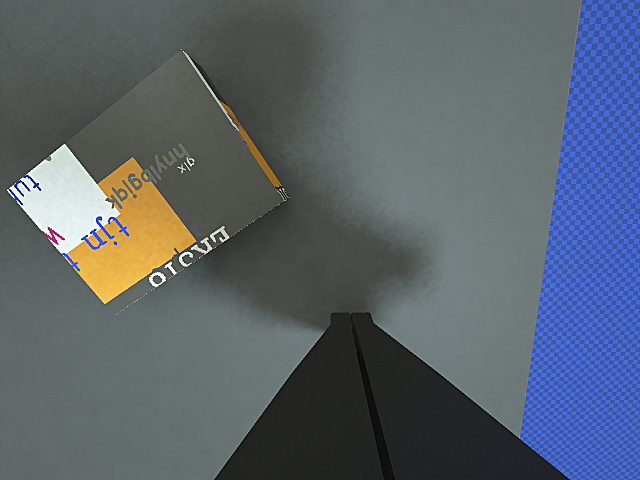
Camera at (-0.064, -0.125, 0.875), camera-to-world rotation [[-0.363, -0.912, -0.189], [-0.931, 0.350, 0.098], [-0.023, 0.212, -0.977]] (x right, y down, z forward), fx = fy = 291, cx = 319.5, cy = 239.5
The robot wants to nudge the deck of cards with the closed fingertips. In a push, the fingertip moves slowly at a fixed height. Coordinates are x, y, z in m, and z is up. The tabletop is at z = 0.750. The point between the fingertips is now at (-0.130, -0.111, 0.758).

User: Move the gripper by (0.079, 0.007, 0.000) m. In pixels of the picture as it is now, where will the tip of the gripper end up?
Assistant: (264, 164)

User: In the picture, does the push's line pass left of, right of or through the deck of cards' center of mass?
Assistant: Right of it

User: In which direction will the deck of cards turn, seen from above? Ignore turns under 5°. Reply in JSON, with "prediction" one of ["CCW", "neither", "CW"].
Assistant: {"prediction": "CCW"}

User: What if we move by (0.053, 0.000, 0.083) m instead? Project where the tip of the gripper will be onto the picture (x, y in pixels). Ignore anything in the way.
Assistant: (259, 315)

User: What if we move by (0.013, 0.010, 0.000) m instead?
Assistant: (319, 313)

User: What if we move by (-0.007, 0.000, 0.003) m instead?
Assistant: (357, 350)
